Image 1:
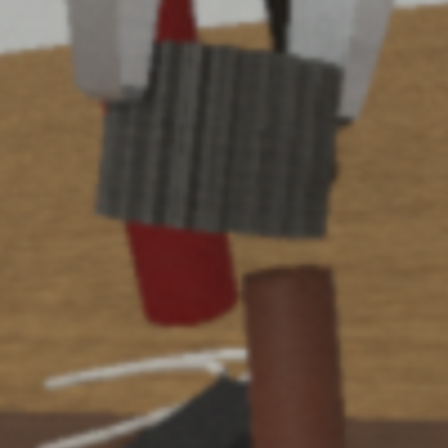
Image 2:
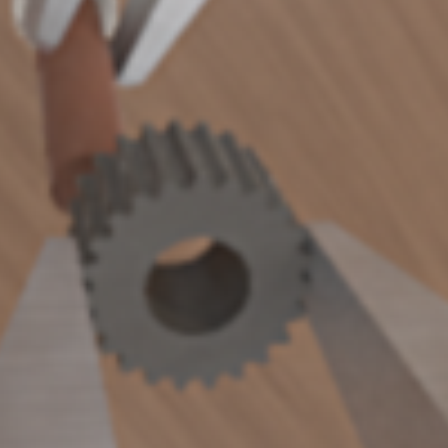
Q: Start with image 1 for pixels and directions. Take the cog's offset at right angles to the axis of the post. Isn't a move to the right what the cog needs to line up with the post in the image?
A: Yes

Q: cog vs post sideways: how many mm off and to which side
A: 9.9 mm, left

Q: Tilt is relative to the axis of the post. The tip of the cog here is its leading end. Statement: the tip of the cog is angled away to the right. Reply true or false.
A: false

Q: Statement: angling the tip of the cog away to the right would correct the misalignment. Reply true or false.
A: true

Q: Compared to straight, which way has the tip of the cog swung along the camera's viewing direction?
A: Away from the camera

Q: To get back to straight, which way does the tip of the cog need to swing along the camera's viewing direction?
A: Toward the camera

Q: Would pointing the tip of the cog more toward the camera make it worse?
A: No

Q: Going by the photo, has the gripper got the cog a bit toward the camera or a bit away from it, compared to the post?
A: A bit toward the camera, 5.4 mm.
